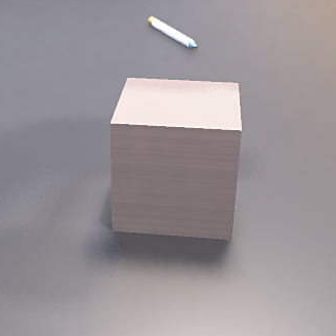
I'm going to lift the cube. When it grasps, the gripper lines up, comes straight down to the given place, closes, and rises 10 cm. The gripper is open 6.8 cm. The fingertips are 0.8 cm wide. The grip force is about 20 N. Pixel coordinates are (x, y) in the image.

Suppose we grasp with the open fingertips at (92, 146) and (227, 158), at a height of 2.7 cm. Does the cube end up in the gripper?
No.
